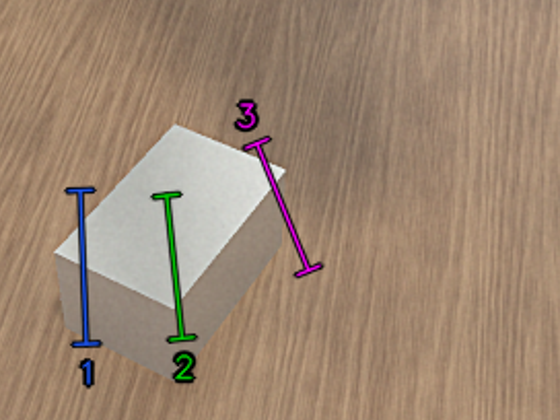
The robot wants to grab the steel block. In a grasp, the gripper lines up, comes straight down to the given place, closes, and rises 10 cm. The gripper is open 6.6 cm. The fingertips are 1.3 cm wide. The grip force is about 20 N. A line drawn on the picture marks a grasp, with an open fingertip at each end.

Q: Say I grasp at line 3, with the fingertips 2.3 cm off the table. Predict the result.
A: It slips out as the fingers close.
